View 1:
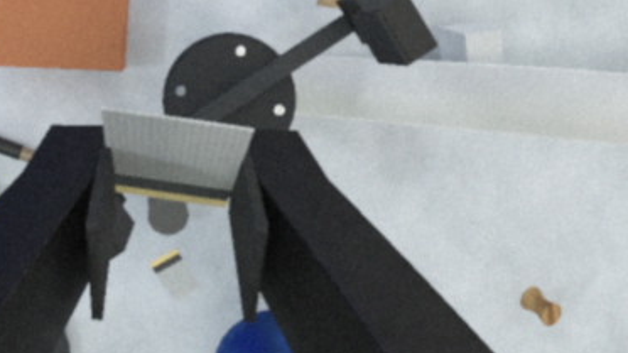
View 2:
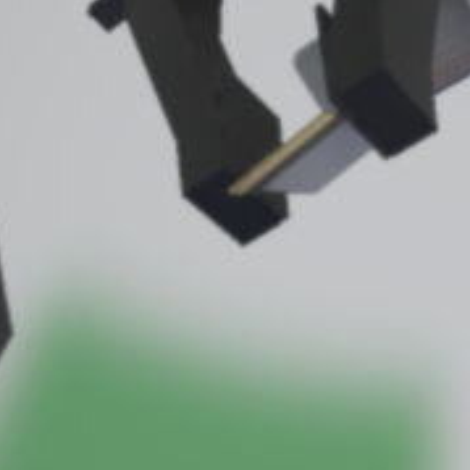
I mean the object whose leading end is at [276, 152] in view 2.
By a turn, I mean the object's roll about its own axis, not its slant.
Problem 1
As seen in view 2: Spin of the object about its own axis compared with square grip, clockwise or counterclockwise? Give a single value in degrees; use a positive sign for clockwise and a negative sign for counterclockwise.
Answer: -7

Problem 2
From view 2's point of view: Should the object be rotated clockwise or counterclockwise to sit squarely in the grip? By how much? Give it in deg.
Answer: clockwise, 7°
